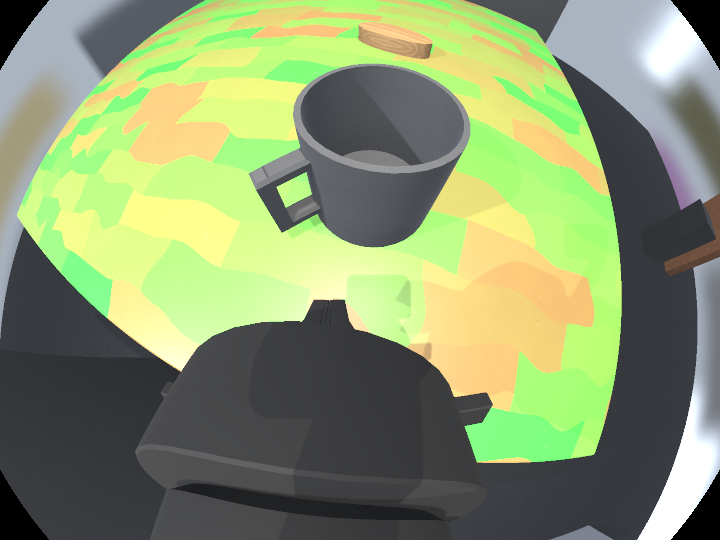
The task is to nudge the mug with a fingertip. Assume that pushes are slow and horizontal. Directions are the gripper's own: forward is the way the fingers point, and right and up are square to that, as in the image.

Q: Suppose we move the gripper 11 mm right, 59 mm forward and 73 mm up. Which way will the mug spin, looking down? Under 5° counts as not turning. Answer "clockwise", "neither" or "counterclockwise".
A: clockwise
